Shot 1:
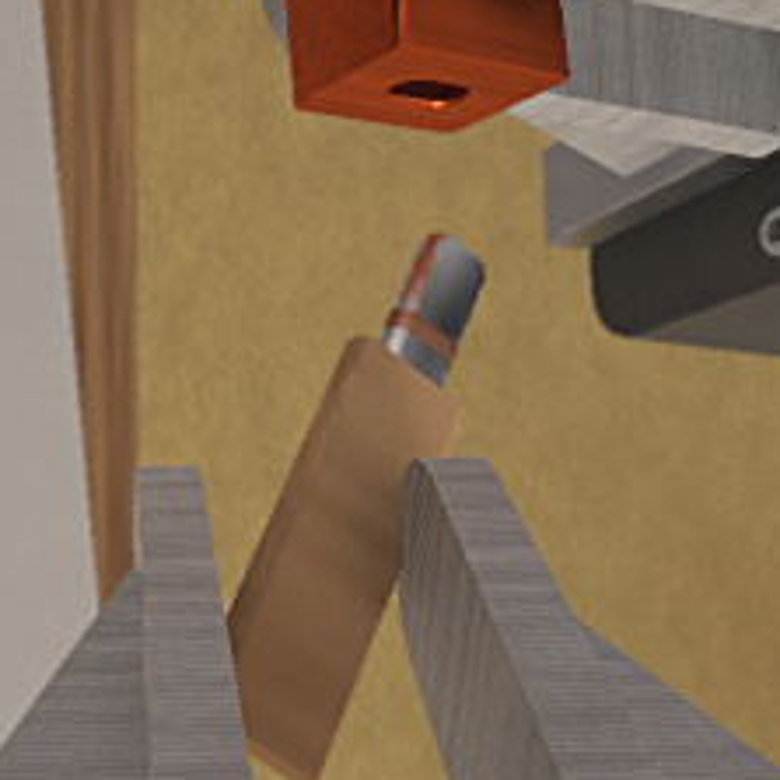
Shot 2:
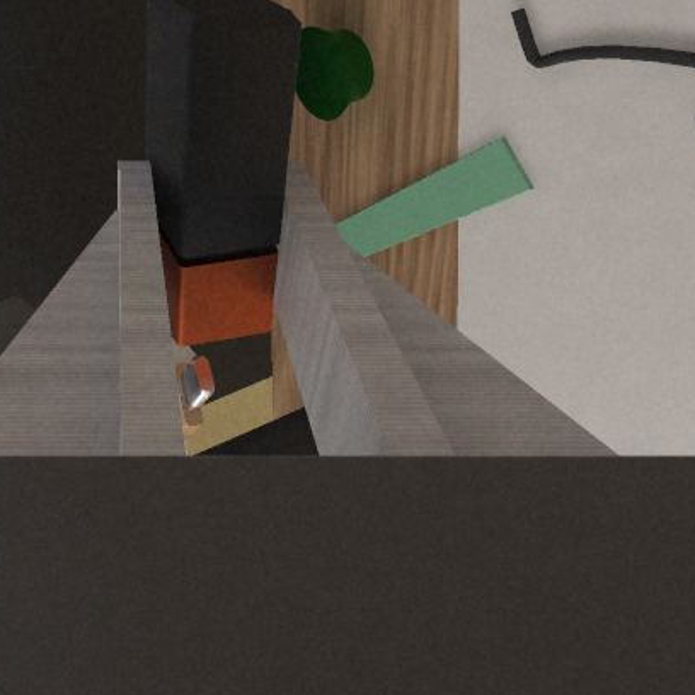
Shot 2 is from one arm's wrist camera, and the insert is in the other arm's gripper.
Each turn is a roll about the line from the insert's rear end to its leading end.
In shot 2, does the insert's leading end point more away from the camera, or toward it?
Toward
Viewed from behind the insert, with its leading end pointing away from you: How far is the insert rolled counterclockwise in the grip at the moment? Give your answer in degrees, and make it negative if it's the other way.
-31
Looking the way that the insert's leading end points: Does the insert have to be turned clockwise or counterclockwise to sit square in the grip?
Counterclockwise
